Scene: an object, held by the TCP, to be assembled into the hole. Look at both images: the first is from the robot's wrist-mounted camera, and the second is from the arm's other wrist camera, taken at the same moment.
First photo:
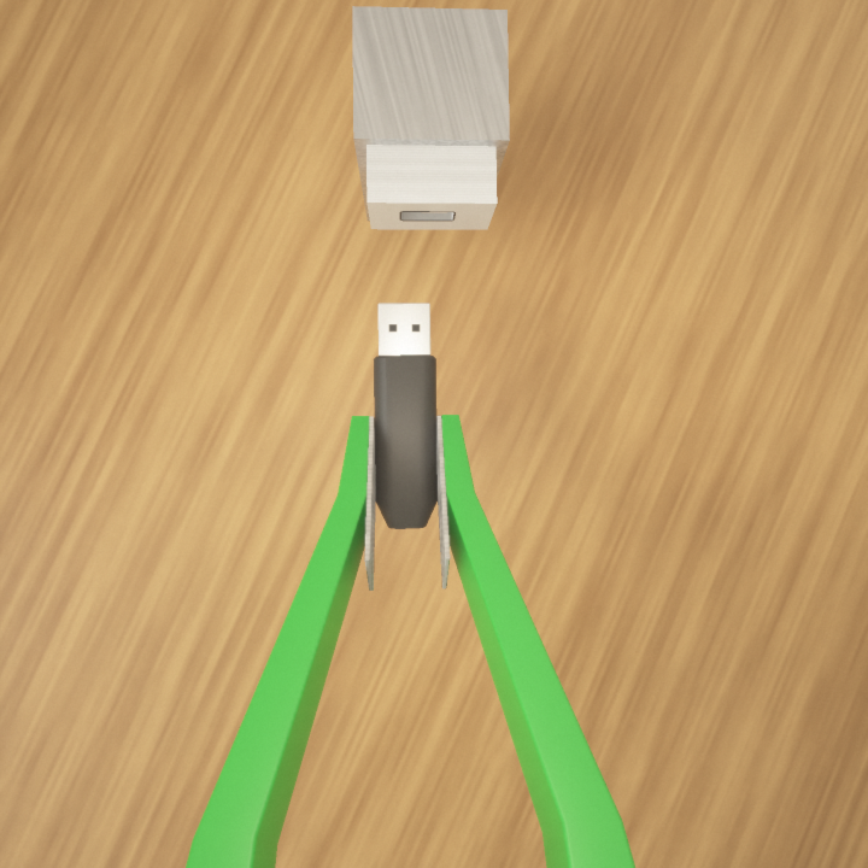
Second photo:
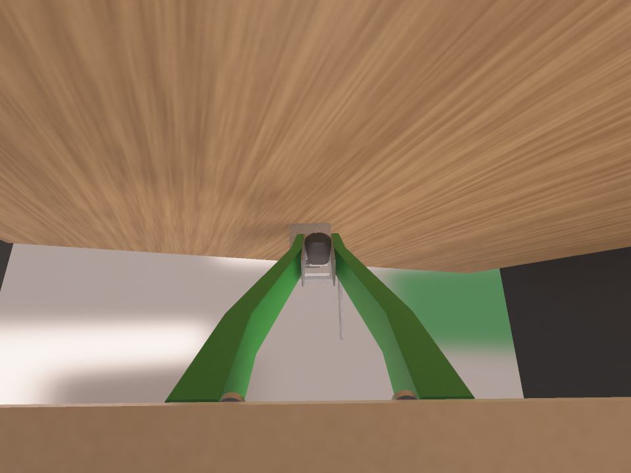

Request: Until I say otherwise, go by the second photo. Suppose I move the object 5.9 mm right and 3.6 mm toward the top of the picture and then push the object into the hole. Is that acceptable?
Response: No. That move goes the wrong way. Swing the object's tail end 4° toward the bottom of the picture, pivoting on its tip. Move the object 5.9 mm left and 3.6 mm toward the top of the picture. Then guide it straight in.

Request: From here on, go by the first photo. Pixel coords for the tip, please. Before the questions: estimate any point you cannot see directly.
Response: x=404, y=304

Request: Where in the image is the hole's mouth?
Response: x=427, y=216

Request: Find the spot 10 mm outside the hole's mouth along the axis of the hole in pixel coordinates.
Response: x=428, y=257

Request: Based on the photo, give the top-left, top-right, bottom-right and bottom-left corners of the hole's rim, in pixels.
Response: x=401, y=211, x=454, y=212, x=452, y=220, x=401, y=220

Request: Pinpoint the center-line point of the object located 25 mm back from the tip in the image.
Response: x=405, y=412

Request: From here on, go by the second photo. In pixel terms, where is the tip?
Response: x=318, y=263

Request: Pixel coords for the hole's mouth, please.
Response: x=311, y=263

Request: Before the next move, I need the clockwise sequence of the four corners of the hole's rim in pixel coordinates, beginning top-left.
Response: x=303, y=260, x=319, y=260, x=319, y=266, x=303, y=267

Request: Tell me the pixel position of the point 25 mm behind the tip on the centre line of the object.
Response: x=318, y=252

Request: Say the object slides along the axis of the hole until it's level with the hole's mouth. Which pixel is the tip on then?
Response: x=318, y=268

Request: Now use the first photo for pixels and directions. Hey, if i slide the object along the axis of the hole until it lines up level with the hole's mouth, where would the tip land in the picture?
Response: x=403, y=209

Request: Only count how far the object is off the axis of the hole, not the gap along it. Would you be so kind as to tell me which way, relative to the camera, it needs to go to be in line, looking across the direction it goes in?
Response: Away from the camera

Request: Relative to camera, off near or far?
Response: Near
